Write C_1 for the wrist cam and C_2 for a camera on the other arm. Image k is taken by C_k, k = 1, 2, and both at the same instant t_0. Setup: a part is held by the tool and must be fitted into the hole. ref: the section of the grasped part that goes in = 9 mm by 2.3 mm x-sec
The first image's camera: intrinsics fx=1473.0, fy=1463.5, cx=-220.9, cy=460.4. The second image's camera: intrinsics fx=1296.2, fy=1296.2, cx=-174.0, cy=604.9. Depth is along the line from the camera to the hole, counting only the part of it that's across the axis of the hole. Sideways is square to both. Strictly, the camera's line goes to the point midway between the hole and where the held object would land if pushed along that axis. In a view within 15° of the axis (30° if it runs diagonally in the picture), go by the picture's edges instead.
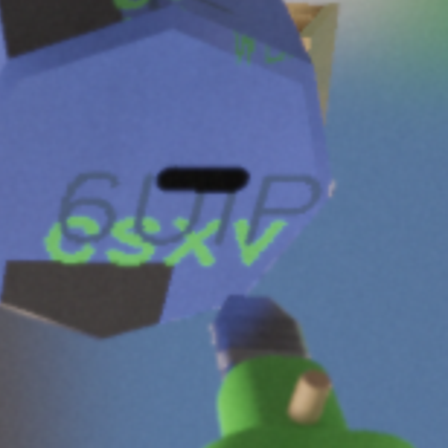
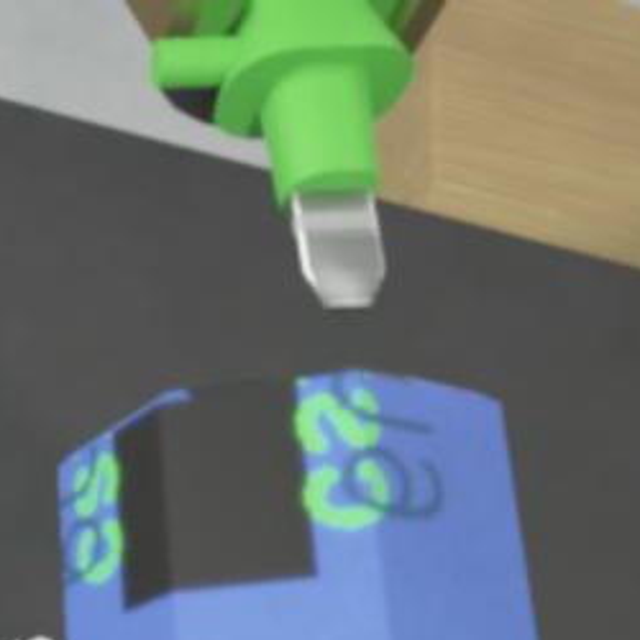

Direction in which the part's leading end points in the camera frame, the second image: [0.04, 0.96, -0.27]
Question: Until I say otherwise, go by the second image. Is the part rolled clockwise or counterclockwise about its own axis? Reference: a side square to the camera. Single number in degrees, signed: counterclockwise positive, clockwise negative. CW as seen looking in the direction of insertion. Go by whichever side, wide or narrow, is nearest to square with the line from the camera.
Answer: 24.8
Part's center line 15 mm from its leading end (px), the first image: [275, 400]
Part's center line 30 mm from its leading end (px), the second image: [308, 70]
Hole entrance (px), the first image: [202, 179]
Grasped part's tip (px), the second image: [348, 308]
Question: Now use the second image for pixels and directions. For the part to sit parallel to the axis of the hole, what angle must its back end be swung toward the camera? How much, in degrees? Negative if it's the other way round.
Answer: -1.1
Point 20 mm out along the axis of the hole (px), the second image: [308, 293]
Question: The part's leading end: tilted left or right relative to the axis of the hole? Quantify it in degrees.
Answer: Right, 2.2 degrees
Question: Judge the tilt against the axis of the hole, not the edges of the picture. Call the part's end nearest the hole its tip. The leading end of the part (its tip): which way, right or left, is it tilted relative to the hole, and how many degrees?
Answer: Right, 2.2°
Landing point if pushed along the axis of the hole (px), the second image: [365, 448]
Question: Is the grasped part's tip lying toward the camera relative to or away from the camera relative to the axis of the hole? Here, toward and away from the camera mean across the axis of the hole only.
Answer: Toward
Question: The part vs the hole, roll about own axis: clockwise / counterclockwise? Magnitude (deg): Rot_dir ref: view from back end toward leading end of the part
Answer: Clockwise, 0.4 degrees
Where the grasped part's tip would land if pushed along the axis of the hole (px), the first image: [218, 207]
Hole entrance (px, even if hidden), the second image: [327, 462]
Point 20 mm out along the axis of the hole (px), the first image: [240, 296]
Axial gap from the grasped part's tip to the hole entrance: 16.1 mm
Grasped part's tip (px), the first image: [249, 300]
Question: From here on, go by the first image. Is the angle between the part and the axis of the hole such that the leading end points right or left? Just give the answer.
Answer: Right
